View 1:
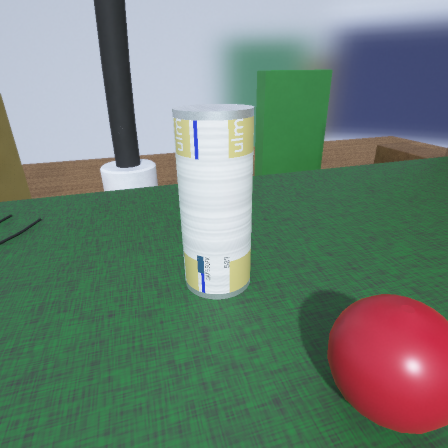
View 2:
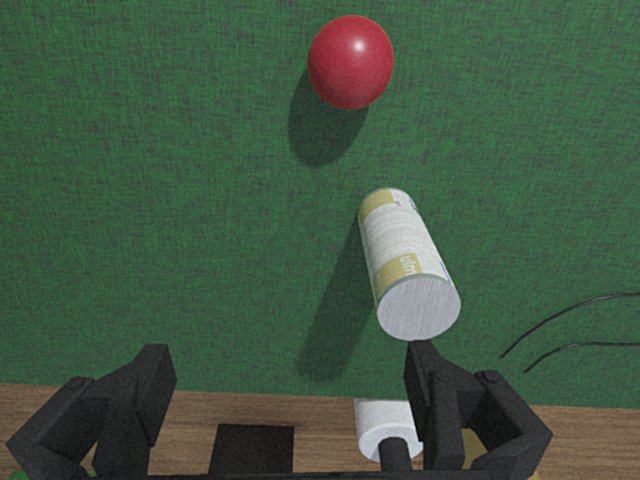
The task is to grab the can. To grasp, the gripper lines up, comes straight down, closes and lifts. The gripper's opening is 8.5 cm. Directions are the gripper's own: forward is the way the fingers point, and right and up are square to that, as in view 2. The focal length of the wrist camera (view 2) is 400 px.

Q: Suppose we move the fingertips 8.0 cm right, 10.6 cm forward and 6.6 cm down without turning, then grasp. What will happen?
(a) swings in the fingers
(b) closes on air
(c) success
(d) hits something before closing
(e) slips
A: c
